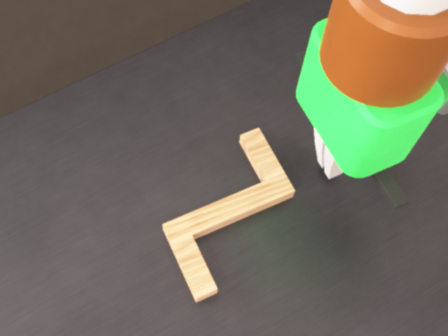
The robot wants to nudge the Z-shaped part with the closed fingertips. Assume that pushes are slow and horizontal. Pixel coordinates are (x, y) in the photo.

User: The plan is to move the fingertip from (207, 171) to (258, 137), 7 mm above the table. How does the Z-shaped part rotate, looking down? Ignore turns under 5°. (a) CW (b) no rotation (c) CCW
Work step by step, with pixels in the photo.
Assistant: In the photo, it goes mostly right.
The center of mass is at (229, 210).
The push's line passes above the center of mass.
Pushing right, above the center of mass, turns it clockwise.
Answer: a
